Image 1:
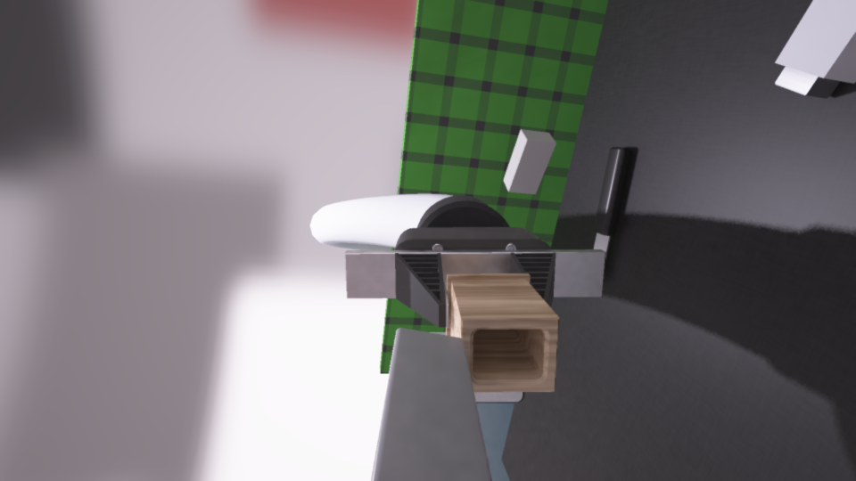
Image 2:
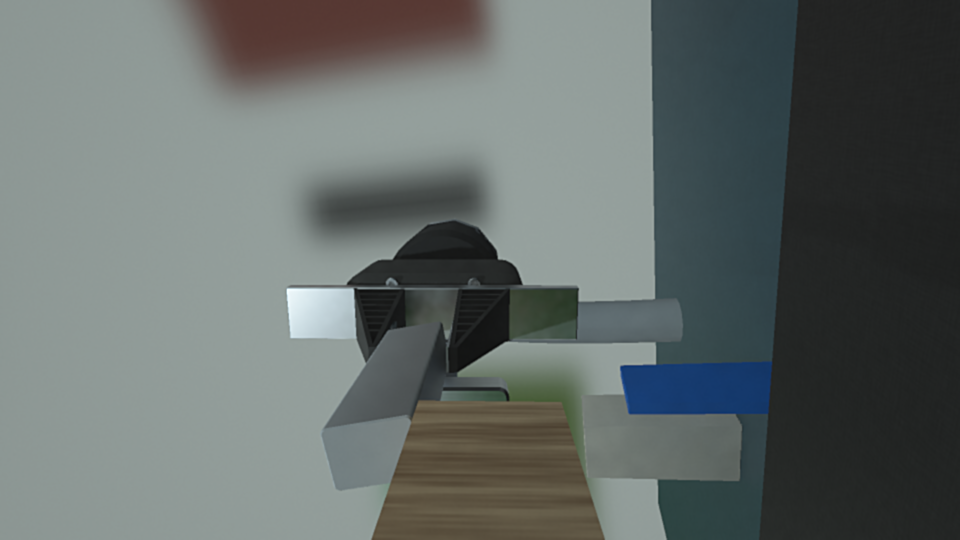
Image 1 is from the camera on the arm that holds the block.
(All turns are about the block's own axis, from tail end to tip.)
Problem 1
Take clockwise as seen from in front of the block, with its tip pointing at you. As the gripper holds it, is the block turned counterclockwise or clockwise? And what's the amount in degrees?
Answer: Counterclockwise, 10.3°
